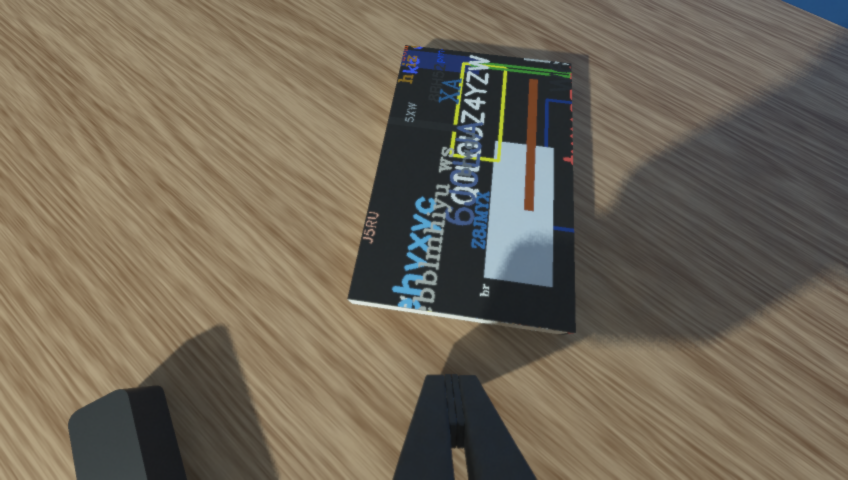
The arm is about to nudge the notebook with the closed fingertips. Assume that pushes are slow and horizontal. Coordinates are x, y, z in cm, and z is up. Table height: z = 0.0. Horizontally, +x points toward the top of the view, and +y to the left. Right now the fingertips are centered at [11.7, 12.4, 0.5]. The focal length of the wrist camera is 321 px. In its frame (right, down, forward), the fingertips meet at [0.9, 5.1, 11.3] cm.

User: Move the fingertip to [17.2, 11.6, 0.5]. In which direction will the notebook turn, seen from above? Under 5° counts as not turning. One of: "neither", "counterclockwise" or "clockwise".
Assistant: neither

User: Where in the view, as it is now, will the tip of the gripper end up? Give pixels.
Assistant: [467, 239]

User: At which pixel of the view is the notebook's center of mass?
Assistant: [473, 170]
